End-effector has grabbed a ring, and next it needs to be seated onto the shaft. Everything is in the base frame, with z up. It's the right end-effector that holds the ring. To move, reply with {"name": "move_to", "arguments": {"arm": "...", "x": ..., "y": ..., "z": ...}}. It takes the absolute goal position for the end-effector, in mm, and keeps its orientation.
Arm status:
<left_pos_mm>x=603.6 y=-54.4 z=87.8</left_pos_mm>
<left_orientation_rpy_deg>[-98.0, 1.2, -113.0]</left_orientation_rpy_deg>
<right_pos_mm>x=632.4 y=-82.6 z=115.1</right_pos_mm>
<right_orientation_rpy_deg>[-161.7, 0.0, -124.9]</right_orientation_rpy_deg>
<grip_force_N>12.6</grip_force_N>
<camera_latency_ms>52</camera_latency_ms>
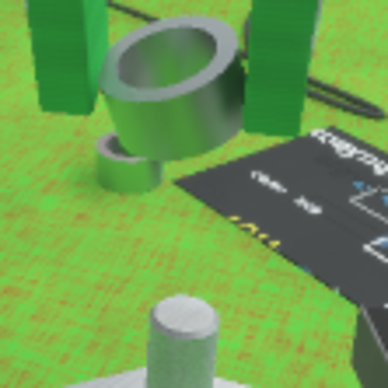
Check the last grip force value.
12.6 N

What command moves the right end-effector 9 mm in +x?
{"name": "move_to", "arguments": {"arm": "right", "x": 641.4, "y": -82.6, "z": 115.1}}
